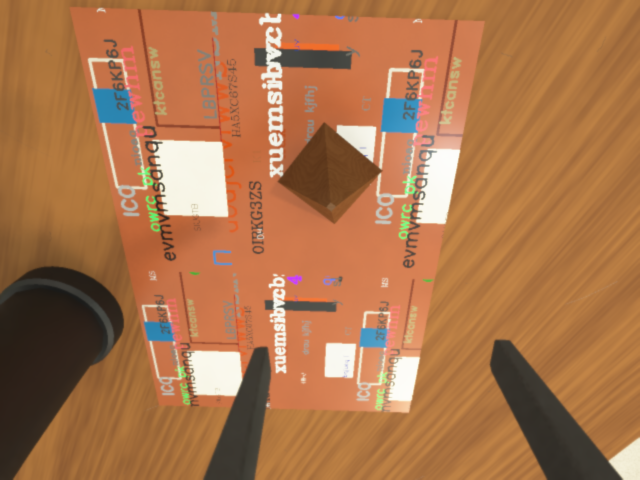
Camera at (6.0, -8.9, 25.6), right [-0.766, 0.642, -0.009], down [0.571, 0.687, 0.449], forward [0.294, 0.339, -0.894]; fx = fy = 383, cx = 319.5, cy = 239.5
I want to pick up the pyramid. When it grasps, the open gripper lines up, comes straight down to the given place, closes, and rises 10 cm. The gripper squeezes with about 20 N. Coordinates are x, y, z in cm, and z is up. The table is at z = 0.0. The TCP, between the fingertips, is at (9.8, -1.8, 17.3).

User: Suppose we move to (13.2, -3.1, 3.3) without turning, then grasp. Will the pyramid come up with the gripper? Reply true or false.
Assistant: false
